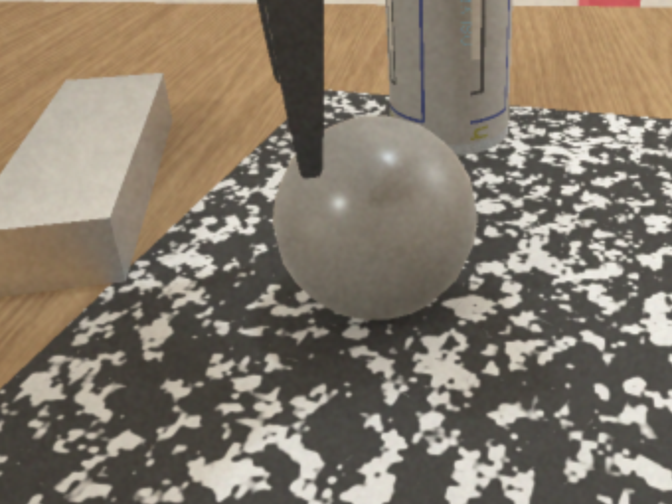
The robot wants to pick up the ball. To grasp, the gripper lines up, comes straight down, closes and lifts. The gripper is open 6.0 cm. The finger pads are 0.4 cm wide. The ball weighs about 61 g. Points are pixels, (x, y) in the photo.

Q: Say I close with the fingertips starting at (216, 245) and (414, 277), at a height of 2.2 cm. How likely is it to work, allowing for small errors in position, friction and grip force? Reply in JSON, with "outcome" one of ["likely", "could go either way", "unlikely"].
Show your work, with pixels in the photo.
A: Way in: a finger hits the ball at (414, 191).
Answer: {"outcome": "unlikely"}
